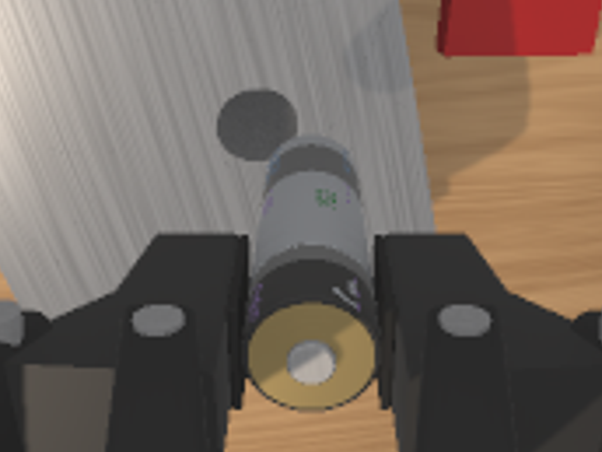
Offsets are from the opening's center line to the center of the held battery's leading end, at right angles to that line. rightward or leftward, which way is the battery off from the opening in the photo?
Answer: rightward
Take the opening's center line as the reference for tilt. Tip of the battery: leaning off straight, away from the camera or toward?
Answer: Away
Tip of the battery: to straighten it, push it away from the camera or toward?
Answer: Toward
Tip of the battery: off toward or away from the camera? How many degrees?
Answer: Away, 11°
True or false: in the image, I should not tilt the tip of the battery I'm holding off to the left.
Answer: False
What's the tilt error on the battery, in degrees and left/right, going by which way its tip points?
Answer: 6° right
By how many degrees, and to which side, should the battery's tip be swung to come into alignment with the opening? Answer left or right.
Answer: 6 degrees, left
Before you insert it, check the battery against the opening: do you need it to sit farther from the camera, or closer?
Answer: Farther
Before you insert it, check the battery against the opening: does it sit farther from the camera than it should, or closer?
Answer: Closer
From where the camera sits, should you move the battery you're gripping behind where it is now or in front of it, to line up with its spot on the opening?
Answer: Behind
